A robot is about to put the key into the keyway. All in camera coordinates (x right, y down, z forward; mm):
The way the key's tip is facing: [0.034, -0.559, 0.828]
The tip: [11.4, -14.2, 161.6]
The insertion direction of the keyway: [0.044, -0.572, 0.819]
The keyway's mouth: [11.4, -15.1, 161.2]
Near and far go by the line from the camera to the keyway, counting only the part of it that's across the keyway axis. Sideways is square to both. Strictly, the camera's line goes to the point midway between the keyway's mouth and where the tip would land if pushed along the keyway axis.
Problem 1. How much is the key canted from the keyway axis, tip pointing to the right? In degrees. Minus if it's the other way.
-1
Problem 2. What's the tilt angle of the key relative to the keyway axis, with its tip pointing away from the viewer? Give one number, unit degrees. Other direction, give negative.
1
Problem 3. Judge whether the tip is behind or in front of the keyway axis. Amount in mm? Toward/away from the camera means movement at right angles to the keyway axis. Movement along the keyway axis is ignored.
1.0 mm behind
